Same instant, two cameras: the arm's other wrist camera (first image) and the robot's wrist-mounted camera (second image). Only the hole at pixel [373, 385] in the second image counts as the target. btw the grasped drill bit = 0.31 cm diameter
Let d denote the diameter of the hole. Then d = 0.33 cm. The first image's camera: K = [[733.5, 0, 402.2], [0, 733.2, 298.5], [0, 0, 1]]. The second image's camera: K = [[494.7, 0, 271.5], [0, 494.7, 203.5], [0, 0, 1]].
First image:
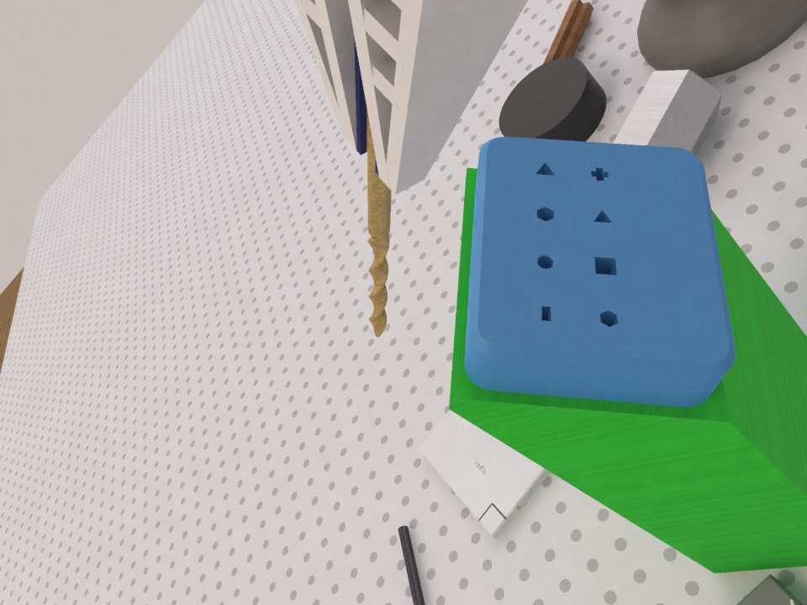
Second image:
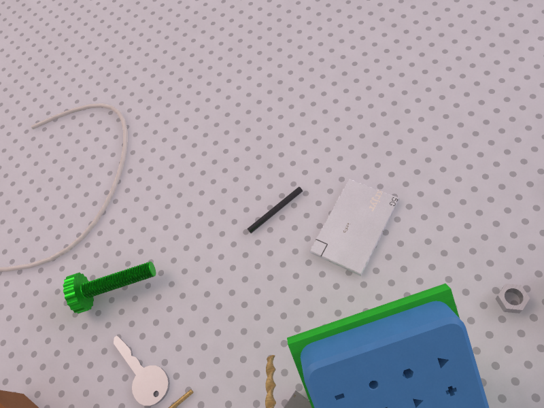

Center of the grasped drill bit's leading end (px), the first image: [377, 329]
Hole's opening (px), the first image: [545, 261]
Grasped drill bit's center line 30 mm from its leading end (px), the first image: [378, 226]
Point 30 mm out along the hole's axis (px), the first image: [572, 158]
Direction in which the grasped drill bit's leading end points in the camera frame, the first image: [-0.04, 0.50, 0.86]
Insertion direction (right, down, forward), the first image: [0.01, 0.55, 0.83]
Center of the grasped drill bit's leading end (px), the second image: [270, 357]
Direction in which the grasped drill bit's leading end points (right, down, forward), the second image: [0.00, -0.27, 0.96]
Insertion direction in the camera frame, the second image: [-0.03, -0.21, 0.98]
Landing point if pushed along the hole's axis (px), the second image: [269, 335]
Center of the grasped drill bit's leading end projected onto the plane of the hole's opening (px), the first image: [380, 369]
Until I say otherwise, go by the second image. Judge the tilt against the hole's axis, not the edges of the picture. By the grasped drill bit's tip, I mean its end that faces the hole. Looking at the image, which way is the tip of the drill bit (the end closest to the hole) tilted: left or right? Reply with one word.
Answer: right
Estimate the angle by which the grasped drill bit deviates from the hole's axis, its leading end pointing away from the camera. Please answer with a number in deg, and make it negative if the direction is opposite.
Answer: -3.3
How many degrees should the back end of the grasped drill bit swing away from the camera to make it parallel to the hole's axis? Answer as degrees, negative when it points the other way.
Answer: -3.3
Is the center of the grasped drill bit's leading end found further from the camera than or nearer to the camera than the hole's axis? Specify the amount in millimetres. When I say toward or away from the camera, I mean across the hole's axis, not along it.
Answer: Nearer, 28.4 mm
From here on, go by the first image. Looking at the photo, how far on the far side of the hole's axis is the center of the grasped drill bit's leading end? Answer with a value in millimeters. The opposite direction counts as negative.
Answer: -29.7
